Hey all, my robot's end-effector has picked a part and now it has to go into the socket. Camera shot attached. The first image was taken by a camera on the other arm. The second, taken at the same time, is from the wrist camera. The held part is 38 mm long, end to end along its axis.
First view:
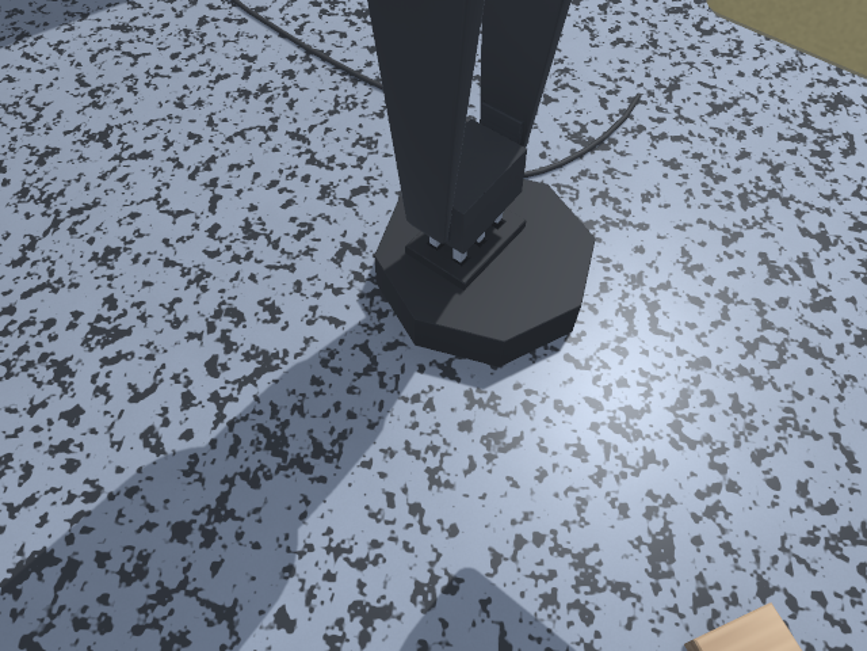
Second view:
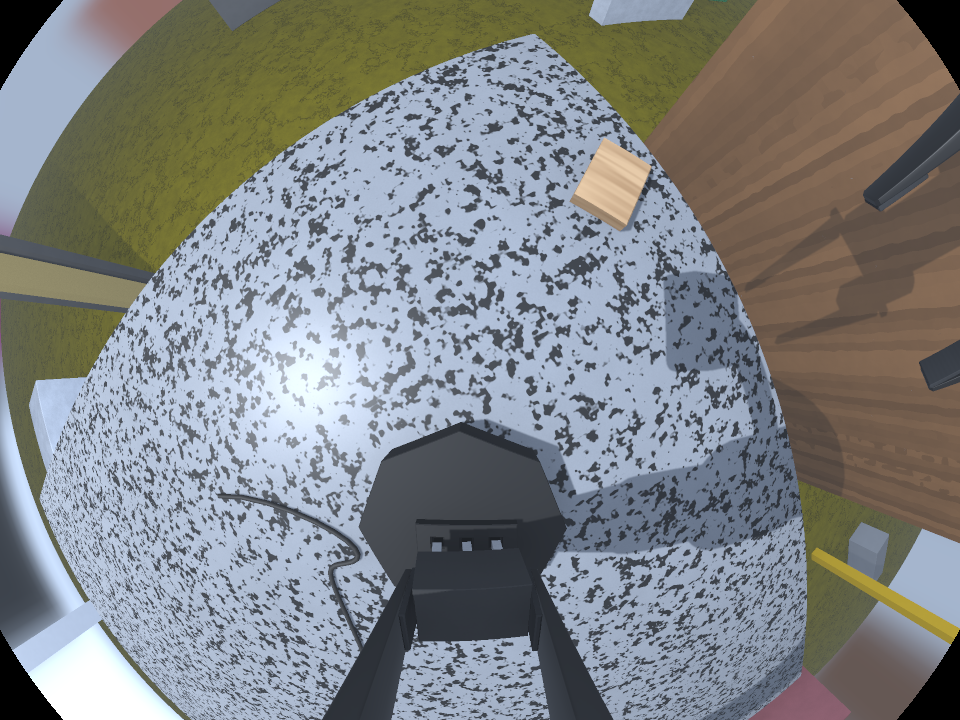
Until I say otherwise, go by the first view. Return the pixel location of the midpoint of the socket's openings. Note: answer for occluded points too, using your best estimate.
[466, 232]

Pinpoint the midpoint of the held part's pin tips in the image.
[466, 230]

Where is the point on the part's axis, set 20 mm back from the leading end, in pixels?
[467, 197]

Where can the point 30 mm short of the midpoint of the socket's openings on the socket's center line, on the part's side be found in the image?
[471, 178]

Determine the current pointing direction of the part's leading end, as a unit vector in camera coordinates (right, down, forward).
[0.05, 0.48, 0.87]

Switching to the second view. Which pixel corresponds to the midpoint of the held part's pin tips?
[466, 557]

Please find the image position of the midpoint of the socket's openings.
[466, 555]

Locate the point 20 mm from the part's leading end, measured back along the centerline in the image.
[469, 585]

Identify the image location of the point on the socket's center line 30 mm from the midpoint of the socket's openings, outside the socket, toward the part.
[464, 599]

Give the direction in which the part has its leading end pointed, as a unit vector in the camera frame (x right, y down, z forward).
[-0.09, -0.01, 1.00]

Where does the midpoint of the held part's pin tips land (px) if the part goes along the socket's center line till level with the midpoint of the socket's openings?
[466, 555]

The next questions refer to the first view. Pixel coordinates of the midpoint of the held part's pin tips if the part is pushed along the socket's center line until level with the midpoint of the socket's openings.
[466, 232]

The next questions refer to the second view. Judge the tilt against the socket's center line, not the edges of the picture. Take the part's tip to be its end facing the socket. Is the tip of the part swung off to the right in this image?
No.

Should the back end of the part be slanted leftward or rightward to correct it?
It should be slanted leftward.

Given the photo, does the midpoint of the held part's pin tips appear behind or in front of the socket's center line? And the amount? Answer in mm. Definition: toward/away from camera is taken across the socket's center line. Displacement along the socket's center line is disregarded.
0 mm

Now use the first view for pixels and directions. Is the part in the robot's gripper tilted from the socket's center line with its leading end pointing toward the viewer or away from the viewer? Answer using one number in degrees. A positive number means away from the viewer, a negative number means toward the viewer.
4

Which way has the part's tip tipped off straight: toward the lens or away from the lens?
Away from the lens, by 4°.
